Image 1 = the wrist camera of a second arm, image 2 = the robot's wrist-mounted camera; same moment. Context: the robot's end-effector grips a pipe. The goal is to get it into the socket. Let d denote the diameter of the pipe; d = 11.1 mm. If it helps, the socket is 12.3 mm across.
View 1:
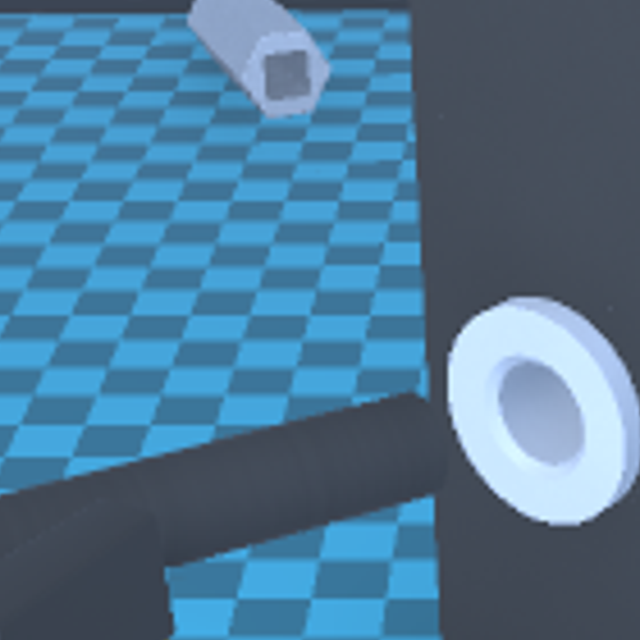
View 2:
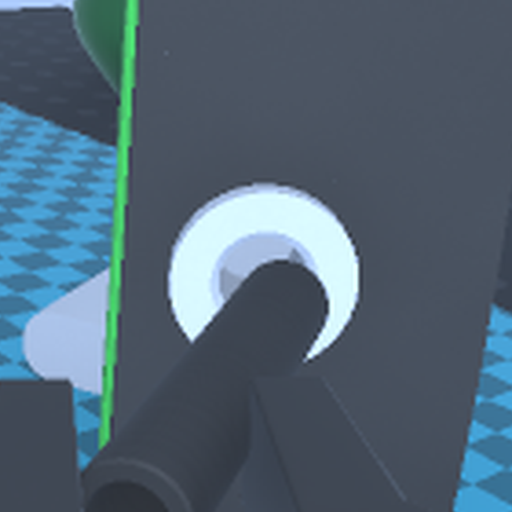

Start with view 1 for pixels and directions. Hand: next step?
Swing the pipe's back end 13° down in the image and 14° closer to the camera, pivoting on its tip. Move the pipe 3.6 mm down in the image and 2.8 mm farther from the camera. Then slide it straight in.
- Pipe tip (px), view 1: (421, 443)
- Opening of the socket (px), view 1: (533, 418)
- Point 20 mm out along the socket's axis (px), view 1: (415, 486)
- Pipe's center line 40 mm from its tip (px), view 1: (63, 538)
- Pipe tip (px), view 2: (283, 304)
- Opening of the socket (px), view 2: (264, 283)
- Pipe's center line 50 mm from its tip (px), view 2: (157, 482)
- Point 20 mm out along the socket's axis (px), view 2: (280, 343)
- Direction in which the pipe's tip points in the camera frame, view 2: [0.40, -0.28, 0.87]
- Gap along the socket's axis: 18.7 mm
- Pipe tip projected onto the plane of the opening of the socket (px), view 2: (268, 252)
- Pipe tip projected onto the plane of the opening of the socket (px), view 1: (533, 381)
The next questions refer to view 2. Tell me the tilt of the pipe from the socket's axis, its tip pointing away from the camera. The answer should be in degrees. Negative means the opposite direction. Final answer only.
+9
